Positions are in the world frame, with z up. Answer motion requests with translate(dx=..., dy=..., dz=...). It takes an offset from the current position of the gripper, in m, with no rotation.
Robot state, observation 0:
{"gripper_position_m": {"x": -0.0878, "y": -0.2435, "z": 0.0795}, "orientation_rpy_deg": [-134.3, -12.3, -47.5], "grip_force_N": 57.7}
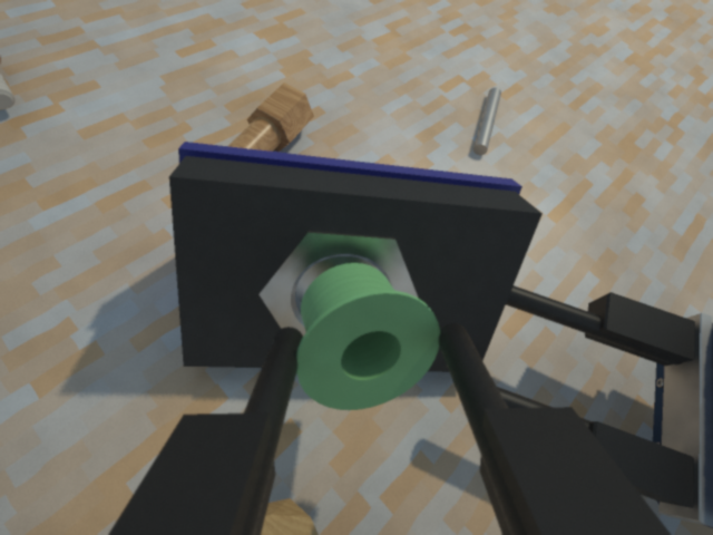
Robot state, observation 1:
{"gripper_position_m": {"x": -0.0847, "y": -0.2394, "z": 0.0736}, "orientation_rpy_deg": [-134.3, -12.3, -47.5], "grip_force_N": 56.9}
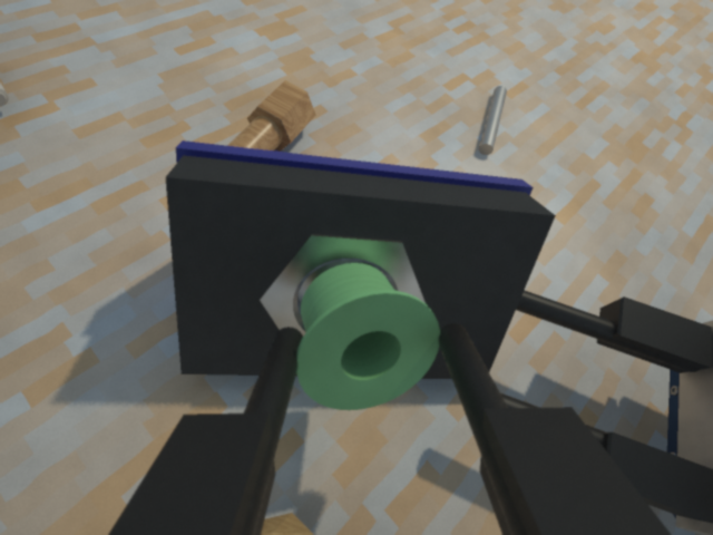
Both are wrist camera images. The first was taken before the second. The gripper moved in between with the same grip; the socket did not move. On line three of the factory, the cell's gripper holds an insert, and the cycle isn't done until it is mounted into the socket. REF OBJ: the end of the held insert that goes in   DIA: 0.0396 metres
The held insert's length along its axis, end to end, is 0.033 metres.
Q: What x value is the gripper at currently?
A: -0.0847
